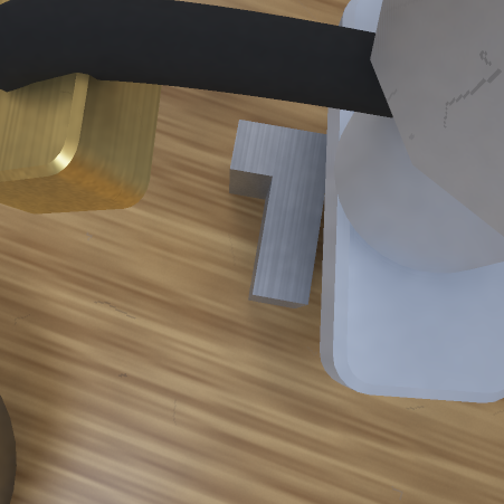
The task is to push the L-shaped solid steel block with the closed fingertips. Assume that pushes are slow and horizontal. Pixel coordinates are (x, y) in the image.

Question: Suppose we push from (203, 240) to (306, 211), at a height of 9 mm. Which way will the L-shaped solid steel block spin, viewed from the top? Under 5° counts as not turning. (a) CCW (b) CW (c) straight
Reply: a
